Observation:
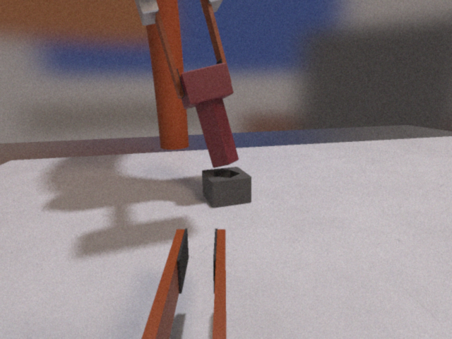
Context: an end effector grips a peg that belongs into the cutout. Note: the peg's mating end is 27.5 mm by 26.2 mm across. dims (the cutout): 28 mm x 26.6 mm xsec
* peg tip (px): (225, 163)
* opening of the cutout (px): (225, 173)
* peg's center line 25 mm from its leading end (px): (218, 139)
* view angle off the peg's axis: 80.8°
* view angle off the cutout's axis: 73.0°
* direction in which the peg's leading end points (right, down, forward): [0.27, 0.94, 0.21]
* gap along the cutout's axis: 9.9 mm
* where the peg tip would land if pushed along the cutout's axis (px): (225, 173)
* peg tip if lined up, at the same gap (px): (225, 164)

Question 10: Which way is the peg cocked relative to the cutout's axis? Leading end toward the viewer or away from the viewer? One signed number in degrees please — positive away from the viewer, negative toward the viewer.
-5.4

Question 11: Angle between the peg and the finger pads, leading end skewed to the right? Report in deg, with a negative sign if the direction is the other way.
0.0

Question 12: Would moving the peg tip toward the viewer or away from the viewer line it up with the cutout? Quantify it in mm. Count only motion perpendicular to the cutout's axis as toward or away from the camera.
Can't tell exactly from this view: somewhere between 4.0 mm toward and 11.0 mm away. I'd look again from closer, or from another side.

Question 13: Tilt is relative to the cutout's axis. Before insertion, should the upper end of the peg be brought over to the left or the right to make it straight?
right

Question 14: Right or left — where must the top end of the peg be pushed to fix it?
It must be pushed to the right.
